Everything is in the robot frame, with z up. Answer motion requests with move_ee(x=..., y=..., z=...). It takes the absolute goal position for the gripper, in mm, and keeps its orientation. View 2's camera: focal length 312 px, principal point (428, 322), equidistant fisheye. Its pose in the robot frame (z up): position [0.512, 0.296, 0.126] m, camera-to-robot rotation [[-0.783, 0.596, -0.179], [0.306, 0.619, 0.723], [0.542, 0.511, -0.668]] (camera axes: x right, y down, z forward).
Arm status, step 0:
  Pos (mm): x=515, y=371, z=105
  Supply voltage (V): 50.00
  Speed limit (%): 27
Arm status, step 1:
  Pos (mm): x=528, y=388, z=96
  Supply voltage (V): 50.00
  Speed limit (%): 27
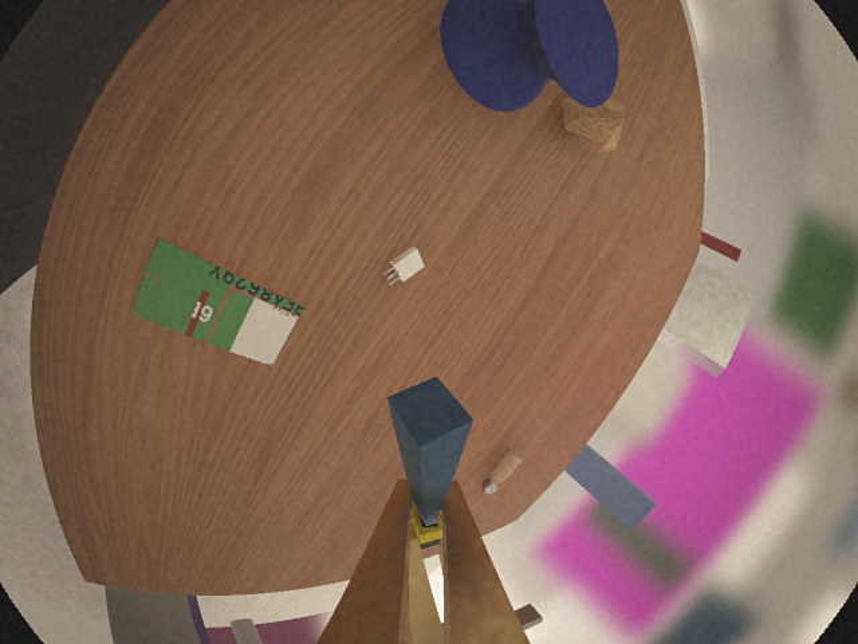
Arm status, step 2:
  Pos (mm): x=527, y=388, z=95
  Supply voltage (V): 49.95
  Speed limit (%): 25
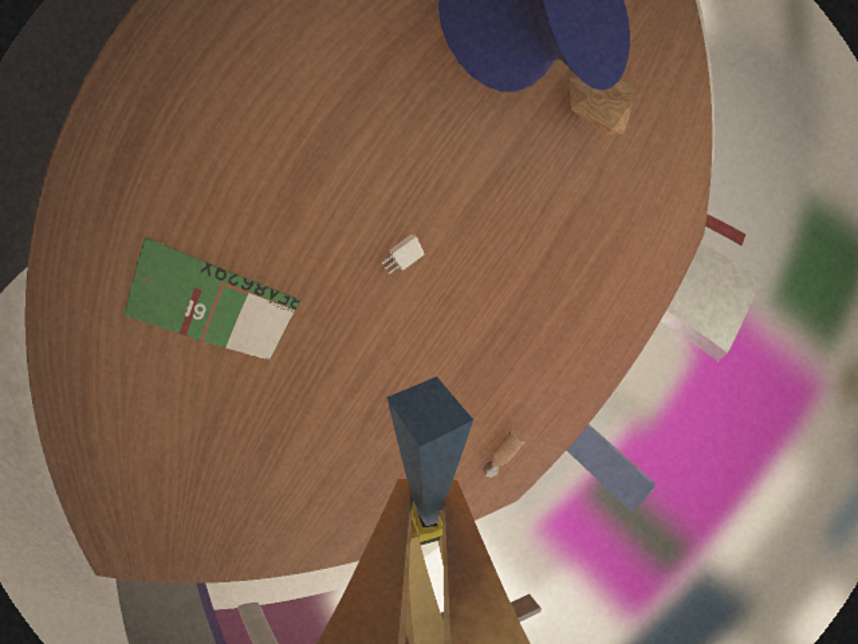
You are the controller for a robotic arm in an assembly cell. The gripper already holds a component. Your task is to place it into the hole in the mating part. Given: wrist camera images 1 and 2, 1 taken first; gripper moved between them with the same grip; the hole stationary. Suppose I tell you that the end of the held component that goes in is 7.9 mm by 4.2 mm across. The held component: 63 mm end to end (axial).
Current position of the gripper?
x=527, y=388, z=95

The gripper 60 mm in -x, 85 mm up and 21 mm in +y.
move_ee(x=467, y=409, z=180)

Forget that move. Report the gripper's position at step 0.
x=515, y=371, z=105
